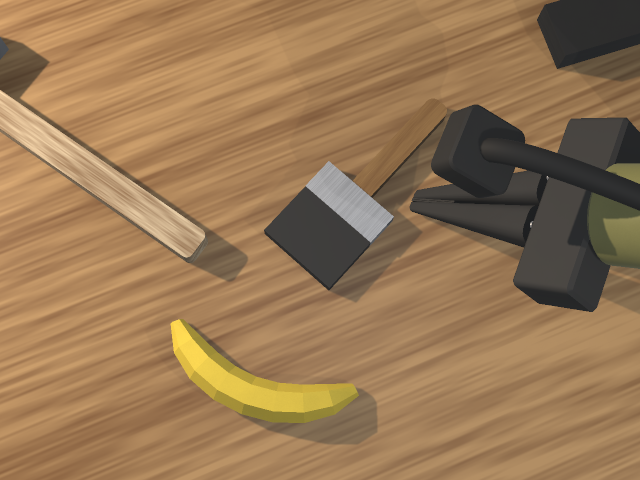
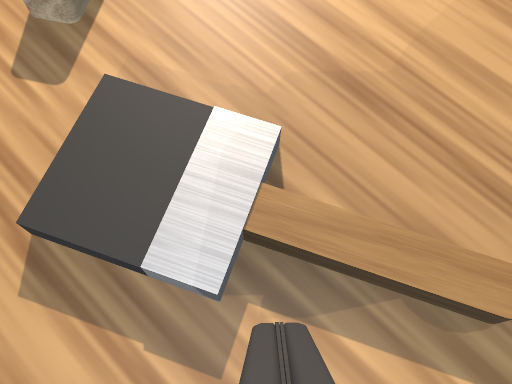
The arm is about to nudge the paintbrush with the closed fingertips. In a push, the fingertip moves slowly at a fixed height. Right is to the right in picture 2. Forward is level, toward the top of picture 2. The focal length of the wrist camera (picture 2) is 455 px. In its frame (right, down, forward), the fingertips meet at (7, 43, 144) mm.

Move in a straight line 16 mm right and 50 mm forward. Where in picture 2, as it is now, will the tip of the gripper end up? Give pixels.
(319, 182)

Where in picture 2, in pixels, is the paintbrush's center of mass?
(227, 203)

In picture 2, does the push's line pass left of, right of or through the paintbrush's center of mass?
Right of it

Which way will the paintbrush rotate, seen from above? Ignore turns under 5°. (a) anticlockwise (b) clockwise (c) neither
a
